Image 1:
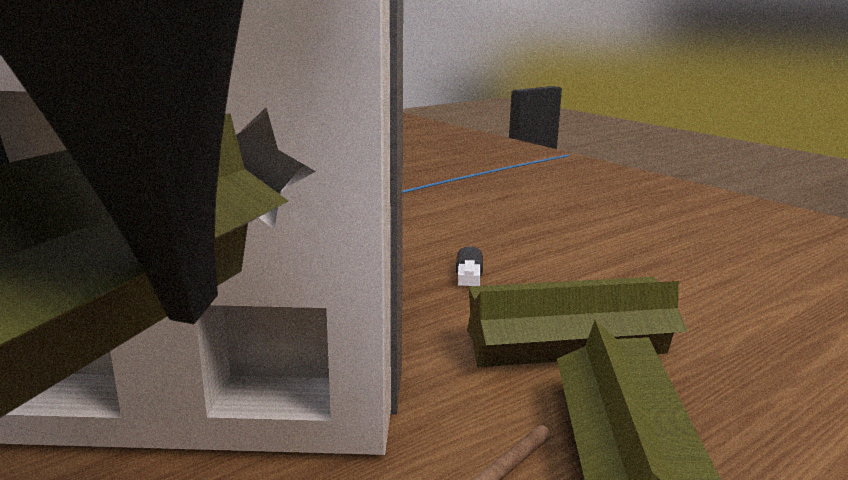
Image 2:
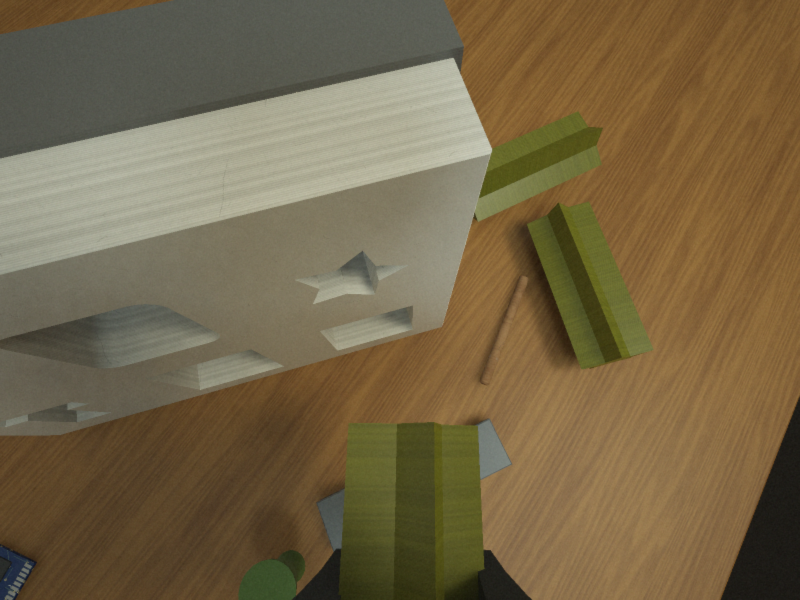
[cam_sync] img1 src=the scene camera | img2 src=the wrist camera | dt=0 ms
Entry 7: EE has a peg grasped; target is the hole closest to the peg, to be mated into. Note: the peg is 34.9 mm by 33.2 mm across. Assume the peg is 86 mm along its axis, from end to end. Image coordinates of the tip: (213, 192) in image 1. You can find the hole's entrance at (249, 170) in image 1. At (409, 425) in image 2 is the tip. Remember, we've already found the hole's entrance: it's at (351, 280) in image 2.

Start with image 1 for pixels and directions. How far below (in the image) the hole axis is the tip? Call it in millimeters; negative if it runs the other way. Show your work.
Tip at (213, 192), hole at (249, 170)
Gap along the axis ≈ 48.3 mm
Pushed straight in, it lands at (267, 145)
Its miss has a component of 24.9 px toward the top of the picture
Scale that way ≈ 3.45 px/mm
Offset = 24.9 / 3.45 = 7.2 mm
So: -7.2

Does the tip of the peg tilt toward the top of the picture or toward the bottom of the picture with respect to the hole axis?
Down

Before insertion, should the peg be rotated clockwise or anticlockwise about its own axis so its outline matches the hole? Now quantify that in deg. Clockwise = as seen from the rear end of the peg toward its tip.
0 degrees
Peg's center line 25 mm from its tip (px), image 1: (132, 224)
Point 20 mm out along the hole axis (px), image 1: (229, 189)
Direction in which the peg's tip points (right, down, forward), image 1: [0.31, -0.30, 0.90]
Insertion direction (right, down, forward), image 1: [0.03, -0.34, 0.94]
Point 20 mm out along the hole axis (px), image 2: (367, 338)
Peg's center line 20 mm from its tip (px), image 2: (409, 507)
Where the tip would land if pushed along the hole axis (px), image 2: (365, 266)

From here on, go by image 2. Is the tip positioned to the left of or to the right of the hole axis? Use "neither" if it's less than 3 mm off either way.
Right

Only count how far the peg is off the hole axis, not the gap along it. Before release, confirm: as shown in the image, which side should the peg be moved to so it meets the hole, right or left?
Left
